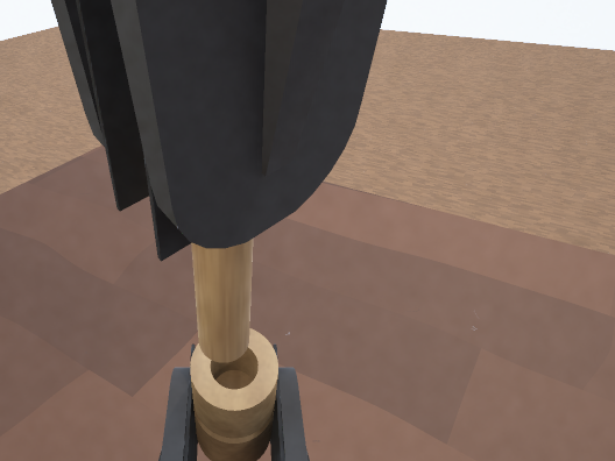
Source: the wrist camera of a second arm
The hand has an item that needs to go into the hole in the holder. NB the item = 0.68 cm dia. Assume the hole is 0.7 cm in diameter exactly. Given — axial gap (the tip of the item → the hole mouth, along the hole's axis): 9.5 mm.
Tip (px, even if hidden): x=224, y=340
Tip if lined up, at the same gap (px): x=234, y=331
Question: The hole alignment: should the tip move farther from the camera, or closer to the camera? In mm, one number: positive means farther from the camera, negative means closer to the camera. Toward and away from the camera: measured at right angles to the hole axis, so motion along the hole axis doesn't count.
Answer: 1.3
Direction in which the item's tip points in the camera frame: [0.00, 0.75, 0.66]
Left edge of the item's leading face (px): x=202, y=340
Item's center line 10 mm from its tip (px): x=223, y=298
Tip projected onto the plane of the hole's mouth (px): x=224, y=373
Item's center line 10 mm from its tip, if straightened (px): x=223, y=298
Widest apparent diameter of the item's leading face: 44 px
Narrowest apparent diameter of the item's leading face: 40 px
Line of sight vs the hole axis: 27 degrees
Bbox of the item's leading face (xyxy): [202, 320, 245, 360]
